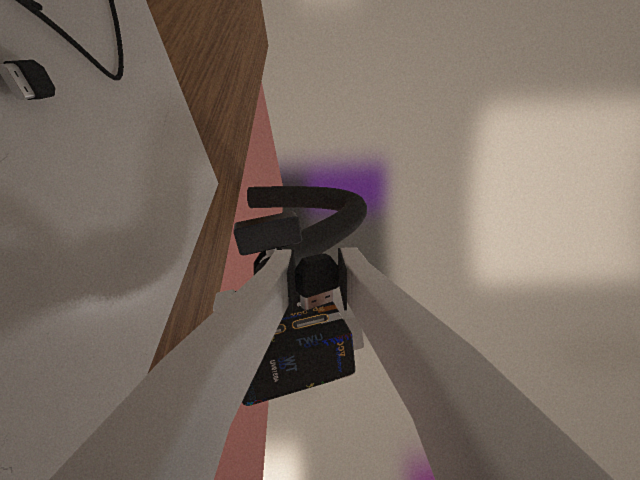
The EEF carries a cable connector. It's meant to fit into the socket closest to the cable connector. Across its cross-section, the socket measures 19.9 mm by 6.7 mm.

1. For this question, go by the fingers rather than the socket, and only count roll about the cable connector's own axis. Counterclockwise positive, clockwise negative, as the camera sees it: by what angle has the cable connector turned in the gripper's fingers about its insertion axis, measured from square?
31°
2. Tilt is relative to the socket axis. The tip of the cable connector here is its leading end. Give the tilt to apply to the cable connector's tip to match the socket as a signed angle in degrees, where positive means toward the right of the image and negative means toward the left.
+5°
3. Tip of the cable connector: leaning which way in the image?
Left
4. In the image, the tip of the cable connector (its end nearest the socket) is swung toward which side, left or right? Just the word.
left
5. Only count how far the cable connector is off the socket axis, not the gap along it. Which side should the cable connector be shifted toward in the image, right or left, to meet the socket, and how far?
Left, 5 mm
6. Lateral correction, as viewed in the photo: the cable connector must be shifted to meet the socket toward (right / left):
Left
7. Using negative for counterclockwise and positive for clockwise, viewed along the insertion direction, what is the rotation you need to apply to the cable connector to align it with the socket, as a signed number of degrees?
+18°
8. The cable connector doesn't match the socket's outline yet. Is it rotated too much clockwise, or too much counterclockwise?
It's rotated too much counterclockwise.
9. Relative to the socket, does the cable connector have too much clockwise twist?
No.
